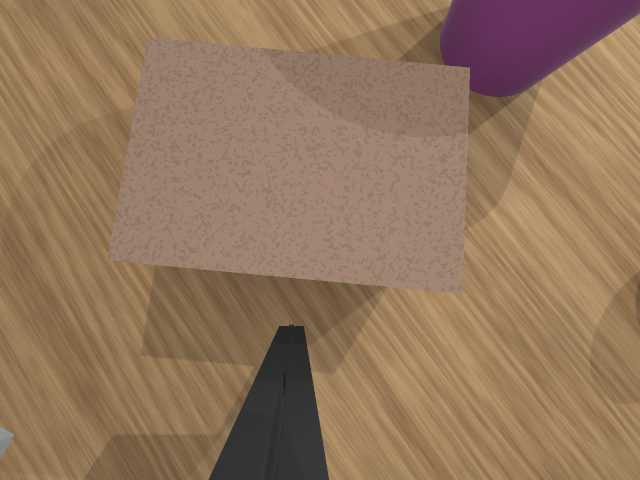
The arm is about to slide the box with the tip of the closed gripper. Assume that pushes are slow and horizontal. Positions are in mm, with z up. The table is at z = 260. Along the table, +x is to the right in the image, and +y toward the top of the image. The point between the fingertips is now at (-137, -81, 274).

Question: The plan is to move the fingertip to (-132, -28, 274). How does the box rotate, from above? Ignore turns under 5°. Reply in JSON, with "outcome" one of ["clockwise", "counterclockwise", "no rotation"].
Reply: {"outcome": "no rotation"}

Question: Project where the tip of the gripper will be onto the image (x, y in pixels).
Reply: (304, 213)

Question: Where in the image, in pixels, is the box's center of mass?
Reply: (303, 195)

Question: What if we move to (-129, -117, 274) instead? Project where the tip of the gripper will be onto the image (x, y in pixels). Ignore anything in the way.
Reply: (311, 434)

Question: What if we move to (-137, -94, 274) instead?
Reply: (291, 372)

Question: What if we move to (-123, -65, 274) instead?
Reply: (325, 299)
